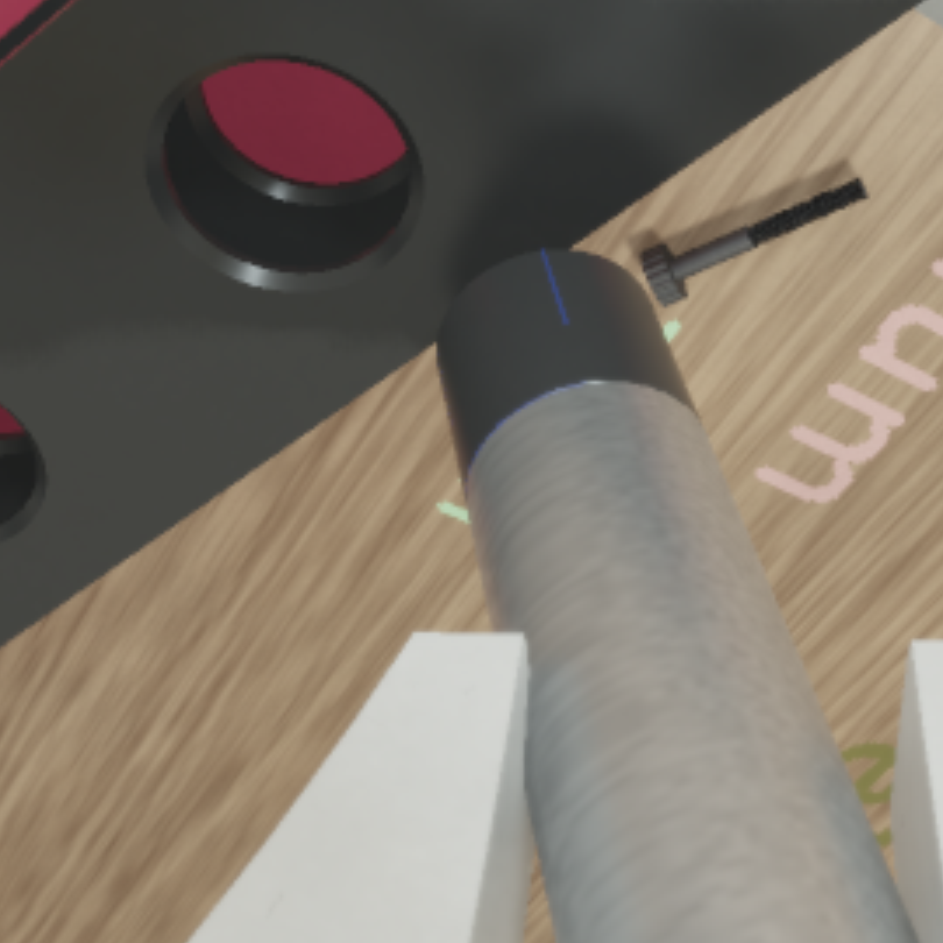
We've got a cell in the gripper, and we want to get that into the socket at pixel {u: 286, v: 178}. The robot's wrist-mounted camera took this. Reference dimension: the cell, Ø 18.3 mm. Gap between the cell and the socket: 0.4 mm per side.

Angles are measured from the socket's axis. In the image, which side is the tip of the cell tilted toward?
Left

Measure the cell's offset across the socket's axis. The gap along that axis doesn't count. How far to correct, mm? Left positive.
22.3 mm

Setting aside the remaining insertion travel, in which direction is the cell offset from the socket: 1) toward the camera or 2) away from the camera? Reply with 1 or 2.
2

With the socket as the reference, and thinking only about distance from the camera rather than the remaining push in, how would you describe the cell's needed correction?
Closer to the camera

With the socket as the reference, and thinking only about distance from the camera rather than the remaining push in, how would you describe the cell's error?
Further from the camera than the target
